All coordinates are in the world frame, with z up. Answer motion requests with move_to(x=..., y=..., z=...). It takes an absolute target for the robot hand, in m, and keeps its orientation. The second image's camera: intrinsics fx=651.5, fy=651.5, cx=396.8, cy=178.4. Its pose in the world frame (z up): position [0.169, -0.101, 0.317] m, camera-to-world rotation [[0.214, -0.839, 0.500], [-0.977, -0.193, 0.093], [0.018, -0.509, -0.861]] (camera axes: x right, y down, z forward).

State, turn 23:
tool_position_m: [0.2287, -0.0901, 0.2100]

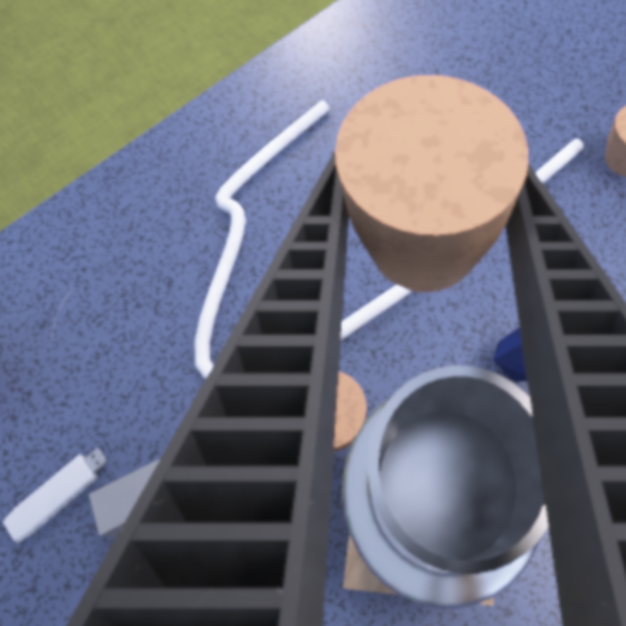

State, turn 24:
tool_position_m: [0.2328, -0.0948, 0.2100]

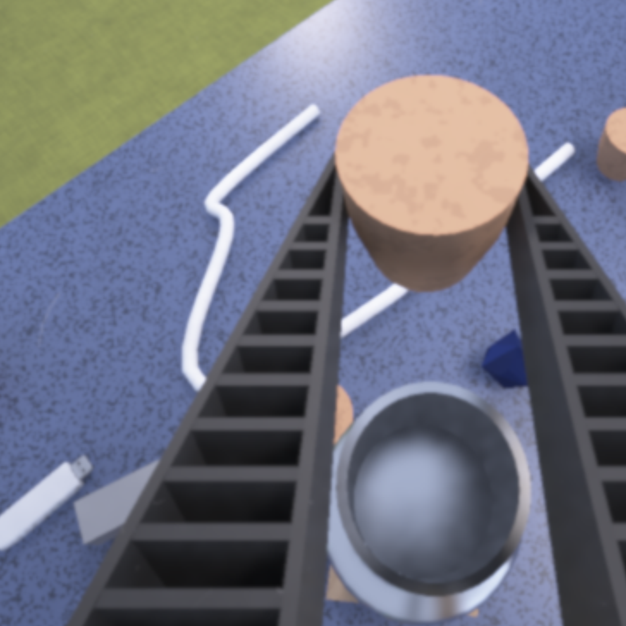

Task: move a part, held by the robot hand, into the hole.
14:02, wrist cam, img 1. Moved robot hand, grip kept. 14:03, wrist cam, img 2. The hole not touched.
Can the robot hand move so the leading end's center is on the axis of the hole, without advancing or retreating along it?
move_to(x=0.1891, y=-0.1051, z=0.2100)

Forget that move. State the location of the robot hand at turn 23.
[0.2287, -0.0901, 0.2100]
